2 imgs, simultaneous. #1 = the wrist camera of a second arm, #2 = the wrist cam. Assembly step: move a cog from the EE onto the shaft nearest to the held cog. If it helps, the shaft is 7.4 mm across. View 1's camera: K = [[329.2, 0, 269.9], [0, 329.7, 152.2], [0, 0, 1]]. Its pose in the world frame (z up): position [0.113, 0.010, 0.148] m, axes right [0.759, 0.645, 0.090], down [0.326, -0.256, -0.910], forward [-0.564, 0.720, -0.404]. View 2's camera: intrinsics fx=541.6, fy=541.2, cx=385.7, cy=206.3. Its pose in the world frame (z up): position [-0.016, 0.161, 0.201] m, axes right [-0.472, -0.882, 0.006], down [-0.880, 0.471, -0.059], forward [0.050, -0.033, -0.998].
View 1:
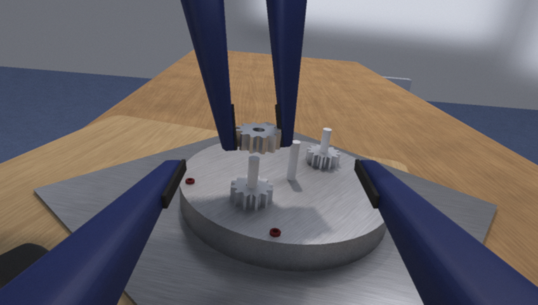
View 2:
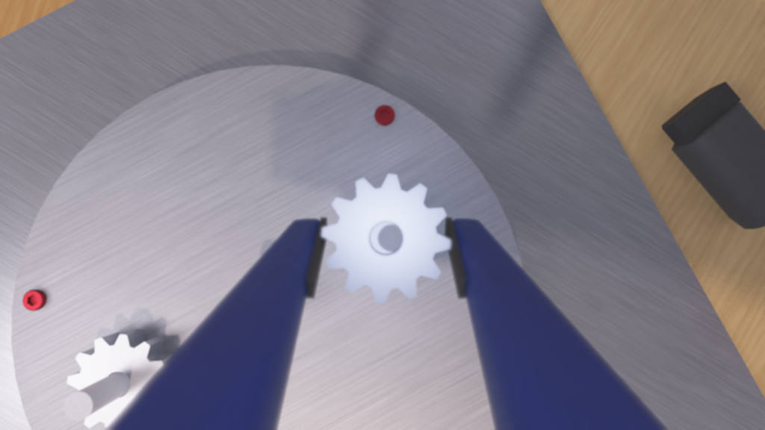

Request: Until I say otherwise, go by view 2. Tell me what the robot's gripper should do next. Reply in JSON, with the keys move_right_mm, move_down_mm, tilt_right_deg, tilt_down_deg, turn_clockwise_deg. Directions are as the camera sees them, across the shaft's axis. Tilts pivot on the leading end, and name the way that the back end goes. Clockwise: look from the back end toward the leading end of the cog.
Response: {"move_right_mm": 1.6, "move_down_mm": 0.1, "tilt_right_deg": 0, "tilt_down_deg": -1, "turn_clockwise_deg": 0}
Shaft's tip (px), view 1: (254, 158)
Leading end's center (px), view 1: (257, 145)
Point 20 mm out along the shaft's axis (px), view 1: (256, 129)
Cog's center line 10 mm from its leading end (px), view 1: (258, 130)
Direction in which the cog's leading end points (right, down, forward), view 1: [-0.09, 0.92, 0.39]
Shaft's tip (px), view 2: (391, 238)
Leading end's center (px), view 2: (386, 237)
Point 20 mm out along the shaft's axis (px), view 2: (393, 237)
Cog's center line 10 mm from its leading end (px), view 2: (386, 238)
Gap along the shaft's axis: 0.0091 m
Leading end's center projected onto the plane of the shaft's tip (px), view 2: (386, 237)
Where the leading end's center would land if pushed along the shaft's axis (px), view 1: (256, 158)
